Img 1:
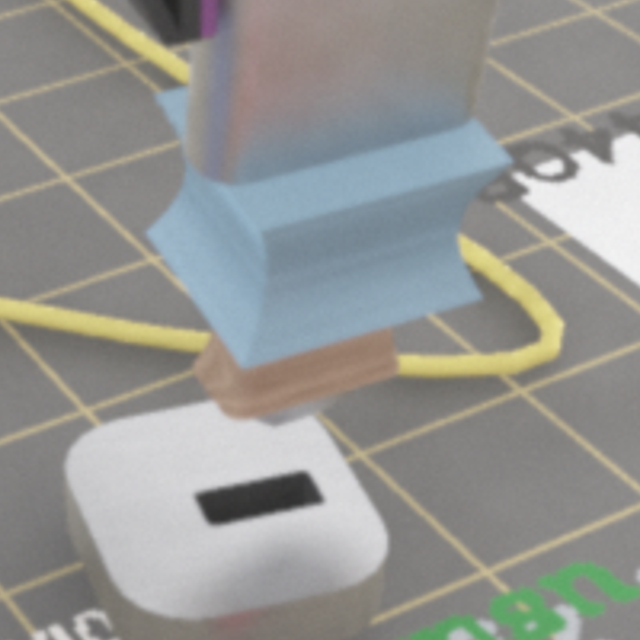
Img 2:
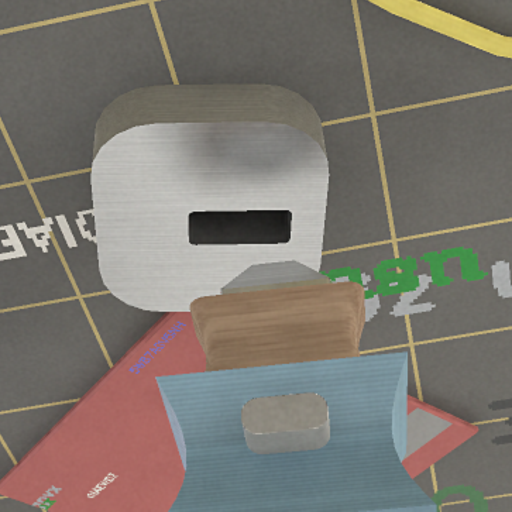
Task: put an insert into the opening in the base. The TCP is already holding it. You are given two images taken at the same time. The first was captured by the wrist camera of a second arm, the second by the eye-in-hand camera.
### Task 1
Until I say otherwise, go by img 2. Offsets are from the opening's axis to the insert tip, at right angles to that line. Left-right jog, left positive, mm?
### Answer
5 mm
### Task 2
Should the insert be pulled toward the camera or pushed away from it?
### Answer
pushed
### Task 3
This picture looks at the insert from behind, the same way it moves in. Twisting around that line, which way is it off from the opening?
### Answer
Counterclockwise.
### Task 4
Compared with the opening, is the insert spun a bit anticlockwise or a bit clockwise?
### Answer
anticlockwise
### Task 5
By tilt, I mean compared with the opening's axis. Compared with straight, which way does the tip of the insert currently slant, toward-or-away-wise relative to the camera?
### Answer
Toward the camera
